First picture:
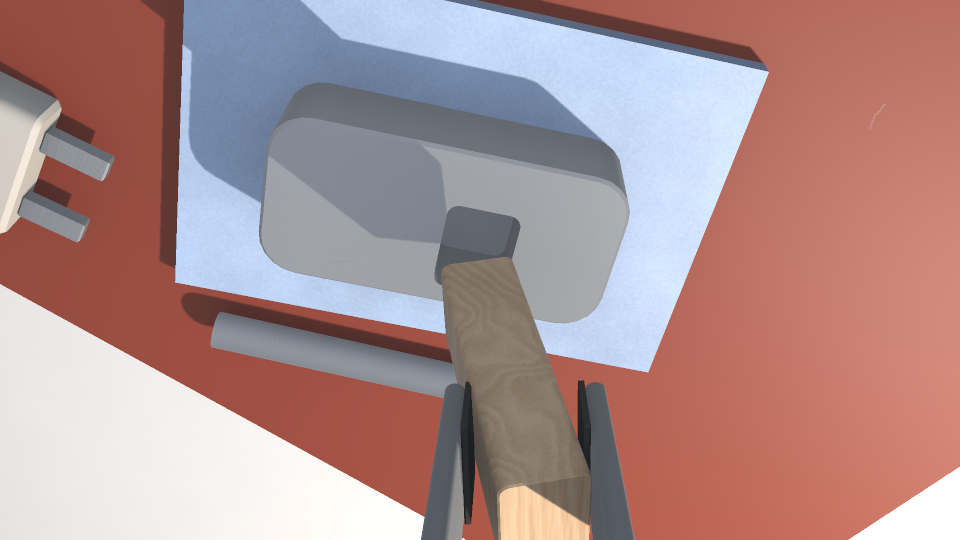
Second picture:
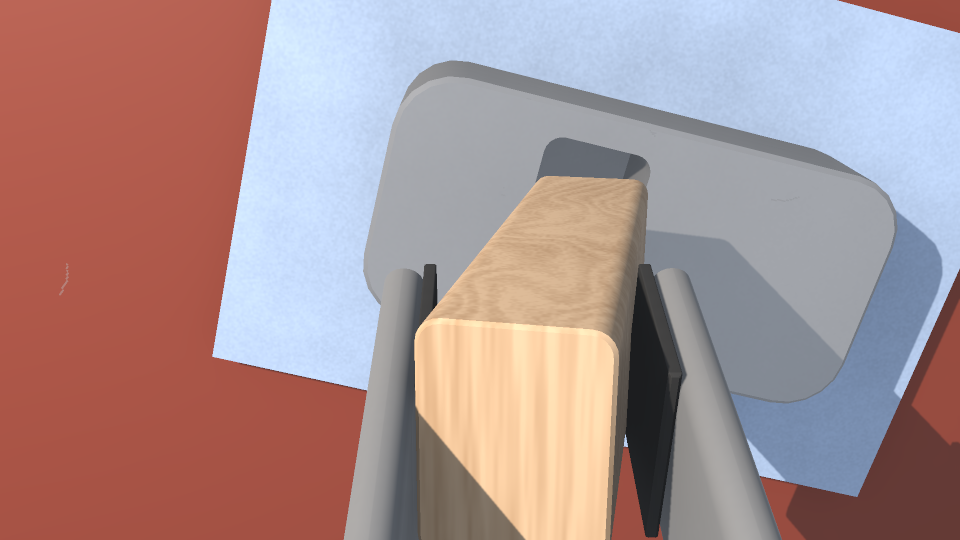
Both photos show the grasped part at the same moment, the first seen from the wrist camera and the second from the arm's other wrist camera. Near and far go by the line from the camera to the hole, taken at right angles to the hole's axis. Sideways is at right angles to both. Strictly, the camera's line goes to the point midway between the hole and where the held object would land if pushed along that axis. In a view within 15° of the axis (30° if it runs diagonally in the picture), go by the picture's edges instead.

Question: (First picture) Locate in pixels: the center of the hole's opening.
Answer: [476, 251]
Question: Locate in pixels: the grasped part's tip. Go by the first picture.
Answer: [478, 298]
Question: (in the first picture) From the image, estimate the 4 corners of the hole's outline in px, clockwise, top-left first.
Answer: [449, 203], [523, 218], [501, 297], [431, 283]
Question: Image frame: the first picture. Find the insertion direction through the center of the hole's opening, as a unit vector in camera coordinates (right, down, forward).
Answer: [0.04, -0.55, 0.84]
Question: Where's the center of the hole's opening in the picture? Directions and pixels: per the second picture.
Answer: [582, 214]
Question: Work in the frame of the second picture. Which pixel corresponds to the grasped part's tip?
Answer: [588, 250]
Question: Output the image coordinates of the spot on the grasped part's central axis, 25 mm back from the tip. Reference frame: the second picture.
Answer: [568, 302]
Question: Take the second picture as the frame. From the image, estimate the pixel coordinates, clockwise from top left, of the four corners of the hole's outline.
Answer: [548, 133], [655, 159], [613, 290], [512, 266]
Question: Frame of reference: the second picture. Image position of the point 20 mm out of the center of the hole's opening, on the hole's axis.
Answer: [597, 251]
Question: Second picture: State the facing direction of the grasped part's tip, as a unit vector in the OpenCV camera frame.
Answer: [0.21, -0.27, 0.94]
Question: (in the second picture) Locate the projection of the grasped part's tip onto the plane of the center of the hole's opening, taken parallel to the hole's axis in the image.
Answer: [574, 213]
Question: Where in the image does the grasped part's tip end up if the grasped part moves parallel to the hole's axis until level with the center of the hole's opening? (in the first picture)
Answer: [481, 252]
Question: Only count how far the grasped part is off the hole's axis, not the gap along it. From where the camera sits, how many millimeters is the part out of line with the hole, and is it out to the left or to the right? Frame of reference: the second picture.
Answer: 1.2 mm, to the left
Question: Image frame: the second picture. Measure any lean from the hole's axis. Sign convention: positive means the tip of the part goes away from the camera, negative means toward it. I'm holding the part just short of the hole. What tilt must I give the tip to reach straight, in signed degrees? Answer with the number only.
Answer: -7.9
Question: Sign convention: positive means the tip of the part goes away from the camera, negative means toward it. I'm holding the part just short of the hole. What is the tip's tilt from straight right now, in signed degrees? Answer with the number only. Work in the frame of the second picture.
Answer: 7.9
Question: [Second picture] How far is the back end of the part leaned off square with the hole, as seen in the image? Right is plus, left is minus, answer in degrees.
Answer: -10.2°
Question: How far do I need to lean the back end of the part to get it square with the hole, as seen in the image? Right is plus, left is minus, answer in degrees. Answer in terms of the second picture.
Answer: 10.2°
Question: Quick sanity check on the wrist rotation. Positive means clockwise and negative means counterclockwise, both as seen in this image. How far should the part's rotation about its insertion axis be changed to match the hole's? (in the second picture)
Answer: 14.1°
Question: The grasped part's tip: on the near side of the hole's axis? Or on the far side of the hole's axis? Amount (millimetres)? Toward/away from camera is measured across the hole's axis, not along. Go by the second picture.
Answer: 0.7 mm to the near side
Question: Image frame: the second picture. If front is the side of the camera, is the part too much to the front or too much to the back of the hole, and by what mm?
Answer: Too much to the front, 0.7 mm.
